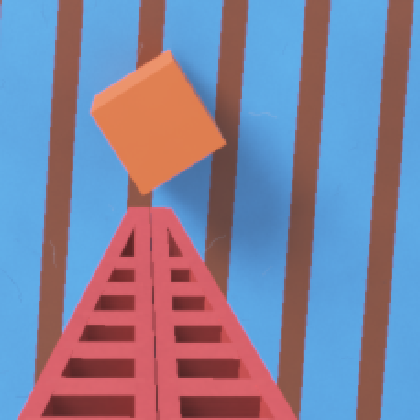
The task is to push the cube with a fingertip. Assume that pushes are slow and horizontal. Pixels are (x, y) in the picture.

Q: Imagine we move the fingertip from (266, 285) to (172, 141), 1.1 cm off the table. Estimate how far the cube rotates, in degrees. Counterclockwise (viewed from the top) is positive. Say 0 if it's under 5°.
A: 0
